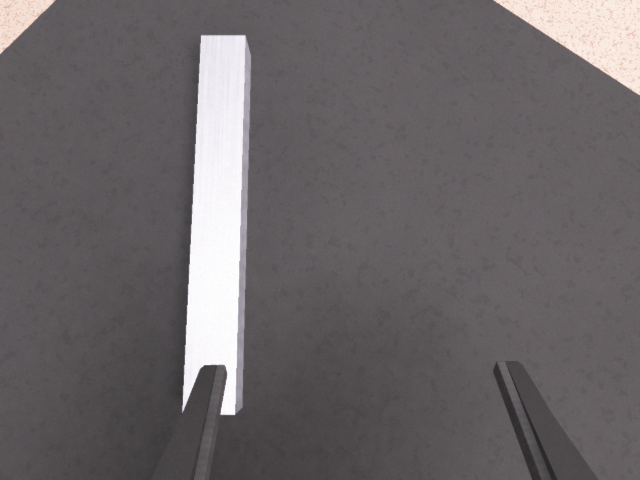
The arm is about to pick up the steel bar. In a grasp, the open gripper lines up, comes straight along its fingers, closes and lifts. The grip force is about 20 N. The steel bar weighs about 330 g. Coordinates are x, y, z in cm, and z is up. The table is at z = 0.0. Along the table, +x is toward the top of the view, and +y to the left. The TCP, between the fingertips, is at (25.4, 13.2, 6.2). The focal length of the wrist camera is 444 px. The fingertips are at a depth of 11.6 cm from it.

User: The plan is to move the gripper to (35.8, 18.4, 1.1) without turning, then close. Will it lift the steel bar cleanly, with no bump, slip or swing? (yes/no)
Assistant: yes

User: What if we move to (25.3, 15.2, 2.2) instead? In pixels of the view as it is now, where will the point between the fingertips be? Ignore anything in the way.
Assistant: (293, 361)

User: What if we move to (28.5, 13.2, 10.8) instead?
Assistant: (379, 206)
